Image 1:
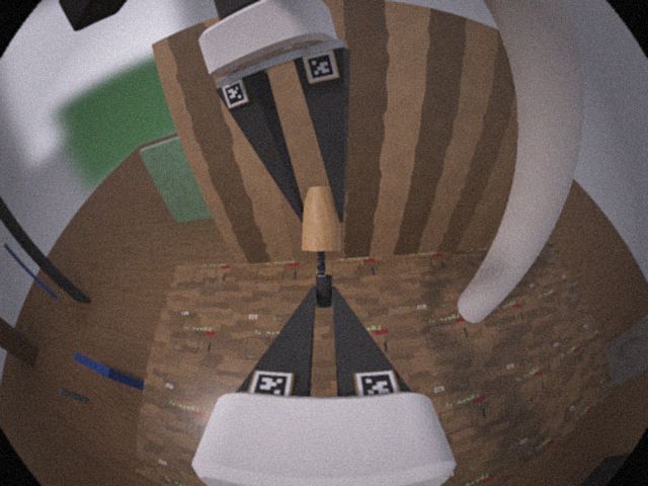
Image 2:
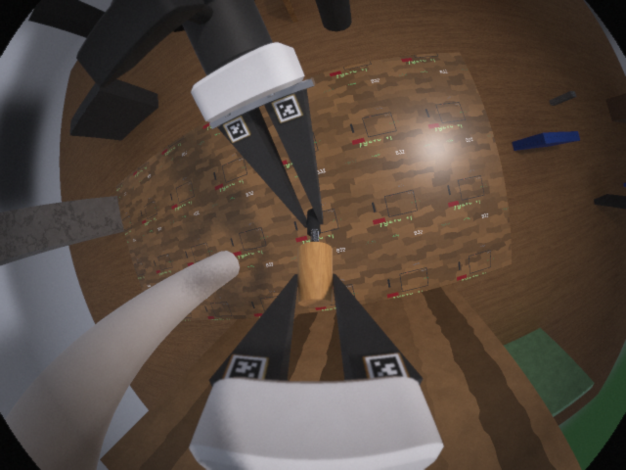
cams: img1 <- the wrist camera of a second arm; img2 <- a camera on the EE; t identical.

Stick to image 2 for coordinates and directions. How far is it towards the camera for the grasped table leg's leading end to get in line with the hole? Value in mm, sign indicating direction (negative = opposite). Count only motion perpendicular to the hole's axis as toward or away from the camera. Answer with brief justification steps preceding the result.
Image 2: tip at (314, 231), hole at (313, 233)
Image 1: tip at (321, 275), hole at (323, 275)
Let g be the gap along the axis, d the offset away from image 2's camera, and s the offset to the right in image 2
s ≈ 0.9 mm
In image 2 it looks -1.9 mm out along the axis: 0.84 g + 0.54 d = -1.9
In image 1 it looks -0.3 mm out along the axis: 0.99 g + 0.13 d + 0.05 s = -0.3
Solving: g = 0.1 mm, d = -3.7 mm
Answer: -3.7
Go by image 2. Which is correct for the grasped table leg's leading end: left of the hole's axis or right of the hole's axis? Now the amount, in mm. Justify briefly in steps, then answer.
Tip at (314, 231), hole at (313, 233)
Gap along the axis ≈ 0.2 mm
Pushed straight in, it lands at (314, 231)
Its miss has a component of 0.9 px right
Scale that way ≈ 1.06 px/mm
Offset = 0.9 / 1.06 = 0.8 mm
Answer: right, 0.8 mm
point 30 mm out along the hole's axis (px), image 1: (323, 238)
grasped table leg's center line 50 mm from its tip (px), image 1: (321, 213)
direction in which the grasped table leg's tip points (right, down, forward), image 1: [0.00, 1.00, 0.00]
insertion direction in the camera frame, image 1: [0.00, 1.00, 0.00]
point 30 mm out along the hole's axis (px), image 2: (314, 261)
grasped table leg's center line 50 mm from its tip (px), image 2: (315, 281)
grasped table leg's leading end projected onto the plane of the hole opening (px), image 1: (321, 276)
